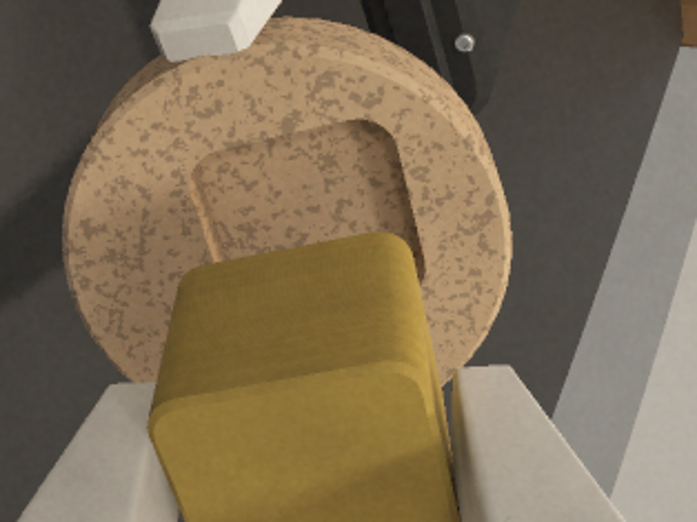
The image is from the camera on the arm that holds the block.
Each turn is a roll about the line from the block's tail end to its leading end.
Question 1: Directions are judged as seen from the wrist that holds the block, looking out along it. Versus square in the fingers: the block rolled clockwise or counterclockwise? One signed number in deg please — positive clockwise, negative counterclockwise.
-10

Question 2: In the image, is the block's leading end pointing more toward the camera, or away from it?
away
